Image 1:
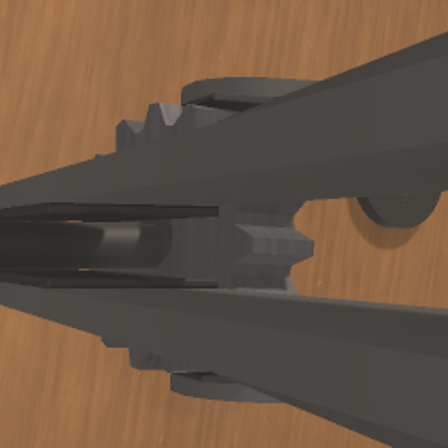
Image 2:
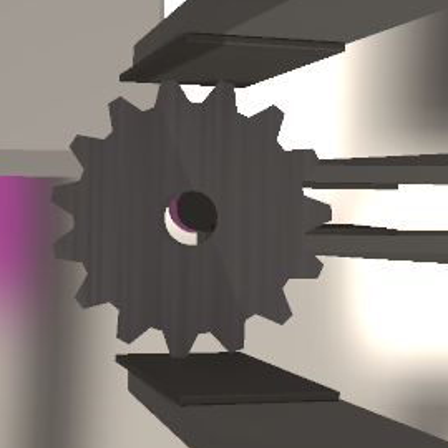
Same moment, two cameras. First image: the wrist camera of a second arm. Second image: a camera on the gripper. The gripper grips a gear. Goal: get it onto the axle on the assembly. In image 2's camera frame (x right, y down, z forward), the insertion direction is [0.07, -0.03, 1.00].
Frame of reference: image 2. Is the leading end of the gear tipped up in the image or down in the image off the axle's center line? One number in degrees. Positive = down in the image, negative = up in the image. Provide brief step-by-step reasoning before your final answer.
Leading end at [191, 218]
10 mm back along its center line: [188, 217]
If it were straight, that would be at [191, 220]
The difference has a component of 2.5 px up in the image
At about 7.02 px/mm, that's 2.5 / 7.02 = 0.4 mm
Its rear end leans asin(0.4 / 10) = 2° that way, so its leading end points down in the image
Final answer: 2
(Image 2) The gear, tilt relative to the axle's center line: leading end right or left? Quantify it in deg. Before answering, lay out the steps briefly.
Leading end at [191, 218]
10 mm back along its center line: [188, 217]
If it were straight, that would be at [191, 220]
The difference has a component of 3.3 px left
At about 7.04 px/mm, that's 3.3 / 7.04 = 0.5 mm
Its rear end leans asin(0.5 / 10) = 3° that way, so its leading end points right
Final answer: 3° right
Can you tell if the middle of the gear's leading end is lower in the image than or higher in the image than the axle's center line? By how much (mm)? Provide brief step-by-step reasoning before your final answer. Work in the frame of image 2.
Leading end at [191, 218], axle at [197, 208]
Gap along the axis ≈ 1.3 mm
Pushed straight on, it lands at [191, 217]
Its miss has a component of 9.1 px down in the image
Scale that way ≈ 6.47 px/mm
Offset = 9.1 / 6.47 = 1.4 mm
Final answer: 1.4 mm lower
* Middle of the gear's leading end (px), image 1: [153, 237]
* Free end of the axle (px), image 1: [150, 246]
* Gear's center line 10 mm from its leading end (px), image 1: [204, 240]
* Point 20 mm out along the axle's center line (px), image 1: [253, 247]
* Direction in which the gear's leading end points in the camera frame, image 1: [-0.85, -0.04, -0.53]
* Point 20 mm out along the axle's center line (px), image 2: [199, 212]
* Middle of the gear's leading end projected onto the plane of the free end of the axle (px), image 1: [146, 236]
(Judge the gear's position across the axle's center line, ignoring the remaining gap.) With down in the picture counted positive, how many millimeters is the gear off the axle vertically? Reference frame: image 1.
-1.4 mm
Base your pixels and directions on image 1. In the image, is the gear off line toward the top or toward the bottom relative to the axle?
Toward the top
